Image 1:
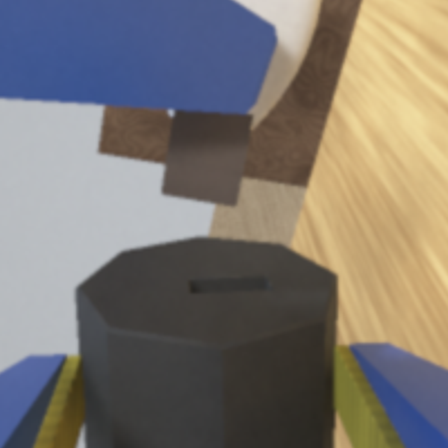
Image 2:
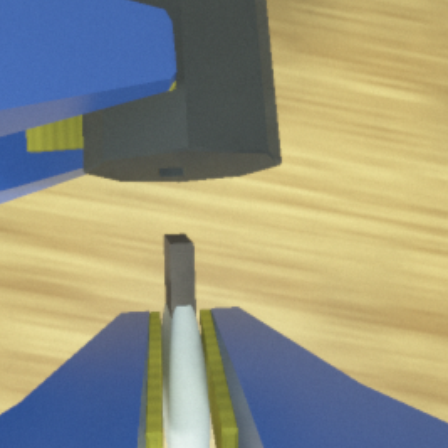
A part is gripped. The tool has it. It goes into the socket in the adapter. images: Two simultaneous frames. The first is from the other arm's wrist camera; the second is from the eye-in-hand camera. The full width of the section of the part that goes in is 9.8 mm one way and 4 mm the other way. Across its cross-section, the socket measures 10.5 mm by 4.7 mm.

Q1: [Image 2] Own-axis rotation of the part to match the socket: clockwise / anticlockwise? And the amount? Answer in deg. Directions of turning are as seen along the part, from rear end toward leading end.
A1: anticlockwise, 6°
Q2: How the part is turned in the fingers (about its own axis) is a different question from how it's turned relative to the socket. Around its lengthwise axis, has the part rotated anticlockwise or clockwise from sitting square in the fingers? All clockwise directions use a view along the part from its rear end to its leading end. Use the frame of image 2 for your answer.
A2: clockwise
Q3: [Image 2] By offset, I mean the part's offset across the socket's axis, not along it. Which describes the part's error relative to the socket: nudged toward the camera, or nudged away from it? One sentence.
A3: It's nudged toward the camera.
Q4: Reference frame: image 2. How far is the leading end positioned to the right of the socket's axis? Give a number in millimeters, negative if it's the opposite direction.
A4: 0
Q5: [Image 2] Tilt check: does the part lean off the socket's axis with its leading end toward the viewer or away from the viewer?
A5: toward
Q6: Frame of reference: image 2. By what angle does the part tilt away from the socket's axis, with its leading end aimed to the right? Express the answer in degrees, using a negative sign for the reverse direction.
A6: 1
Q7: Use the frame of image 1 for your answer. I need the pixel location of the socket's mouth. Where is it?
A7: (229, 283)
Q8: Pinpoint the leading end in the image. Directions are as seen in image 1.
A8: (198, 197)
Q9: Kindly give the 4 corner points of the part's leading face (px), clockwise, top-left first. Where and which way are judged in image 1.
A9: (164, 187), (233, 199), (234, 207), (162, 195)
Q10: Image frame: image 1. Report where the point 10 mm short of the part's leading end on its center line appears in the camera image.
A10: (211, 121)
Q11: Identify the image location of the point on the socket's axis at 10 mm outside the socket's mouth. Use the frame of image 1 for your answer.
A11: (228, 211)
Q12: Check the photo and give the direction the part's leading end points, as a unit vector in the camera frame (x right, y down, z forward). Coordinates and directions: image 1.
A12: [-0.16, 0.97, 0.19]
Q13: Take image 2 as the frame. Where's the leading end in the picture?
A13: (177, 238)
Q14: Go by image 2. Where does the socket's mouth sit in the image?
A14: (172, 172)
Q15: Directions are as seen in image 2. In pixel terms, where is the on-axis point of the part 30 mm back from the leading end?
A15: (183, 415)
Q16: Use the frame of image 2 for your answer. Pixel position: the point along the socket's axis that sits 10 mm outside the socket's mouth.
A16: (174, 227)
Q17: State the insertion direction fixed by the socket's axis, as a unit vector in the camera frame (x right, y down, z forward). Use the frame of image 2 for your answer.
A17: [-0.05, -0.98, 0.21]
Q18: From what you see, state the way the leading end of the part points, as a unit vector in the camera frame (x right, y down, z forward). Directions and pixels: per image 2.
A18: [-0.03, -1.00, 0.03]
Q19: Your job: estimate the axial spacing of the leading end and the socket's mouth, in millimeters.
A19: 12 mm
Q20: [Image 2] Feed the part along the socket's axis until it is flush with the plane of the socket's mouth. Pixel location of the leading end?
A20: (174, 169)
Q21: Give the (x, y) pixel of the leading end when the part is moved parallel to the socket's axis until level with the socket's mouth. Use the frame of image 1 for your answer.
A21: (201, 284)
